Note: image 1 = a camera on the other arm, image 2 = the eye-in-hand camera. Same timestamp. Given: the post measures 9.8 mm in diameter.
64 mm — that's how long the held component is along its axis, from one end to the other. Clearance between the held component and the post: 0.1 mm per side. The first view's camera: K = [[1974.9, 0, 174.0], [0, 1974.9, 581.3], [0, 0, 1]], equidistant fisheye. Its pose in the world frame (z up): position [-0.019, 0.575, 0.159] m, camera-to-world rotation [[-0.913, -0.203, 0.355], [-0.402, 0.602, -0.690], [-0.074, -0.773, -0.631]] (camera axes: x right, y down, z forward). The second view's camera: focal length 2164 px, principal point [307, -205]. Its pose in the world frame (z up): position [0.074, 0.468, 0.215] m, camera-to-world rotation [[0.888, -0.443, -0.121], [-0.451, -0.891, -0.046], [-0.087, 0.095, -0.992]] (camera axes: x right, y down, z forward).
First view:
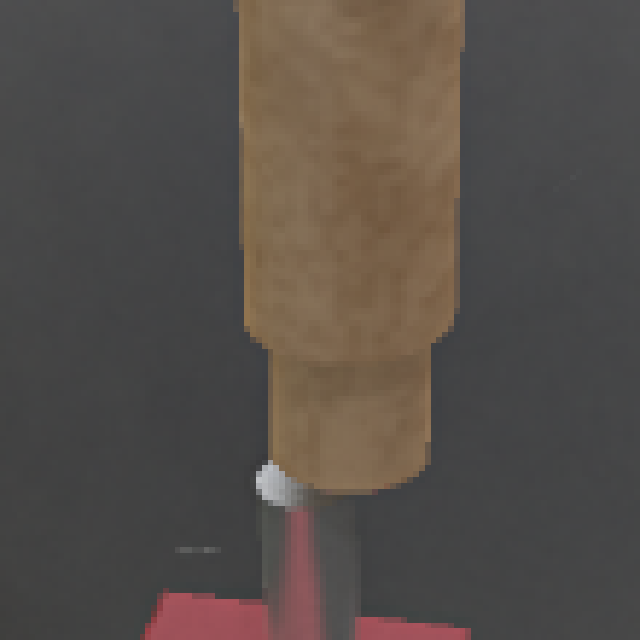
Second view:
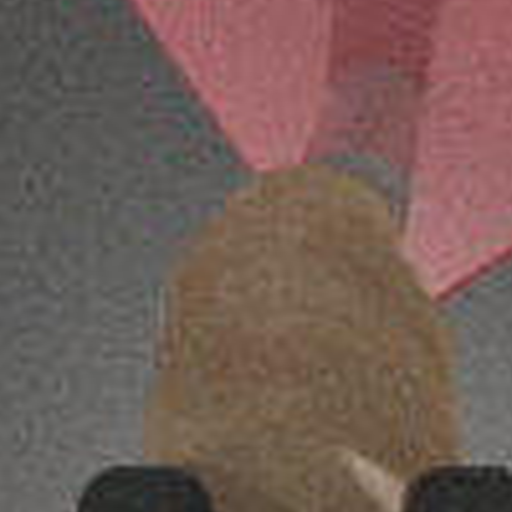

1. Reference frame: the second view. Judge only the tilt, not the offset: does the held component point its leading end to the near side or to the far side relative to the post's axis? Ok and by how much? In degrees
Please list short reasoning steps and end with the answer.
Leading end at [305, 252]
30 mm back along its center line: [304, 441]
If it were straight, that would be at [265, 389]
The difference has a component of 40.6 px to the far side
At about 14.36 px/mm, that's 40.6 / 14.36 = 2.8 mm
Its rear end leans asin(2.8 / 30) = 5° that way, so its leading end points to the near side
Final answer: Near side, 5 deg

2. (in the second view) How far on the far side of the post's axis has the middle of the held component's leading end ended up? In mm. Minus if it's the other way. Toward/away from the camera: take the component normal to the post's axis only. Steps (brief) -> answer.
The second view: leading end at [305, 252], post at [349, 207]
The first view: leading end at [349, 456], post at [305, 480]
Let g be the gap along the axis, d the offset away from the second view's camera, and s the offset to the right in the second view
s ≈ -2.6 mm
In the second view it looks 4.3 mm out along the axis: 0.29 g + 0.96 d + 0.02 s = 4.3
In the first view it looks 2.2 mm out along the axis: 0.8 g + 0.27 d + 0.53 s = 2.2
Solving: g = 3.3 mm, d = 3.5 mm
Final answer: 3.5

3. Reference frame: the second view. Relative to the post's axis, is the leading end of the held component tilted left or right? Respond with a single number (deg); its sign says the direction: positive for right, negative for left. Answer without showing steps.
-7
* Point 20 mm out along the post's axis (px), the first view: [298, 308]
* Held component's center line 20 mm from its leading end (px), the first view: [350, 267]
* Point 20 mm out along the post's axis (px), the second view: [331, 286]
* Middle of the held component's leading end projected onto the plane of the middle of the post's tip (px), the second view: [308, 240]
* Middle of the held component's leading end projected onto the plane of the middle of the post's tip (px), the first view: [350, 482]
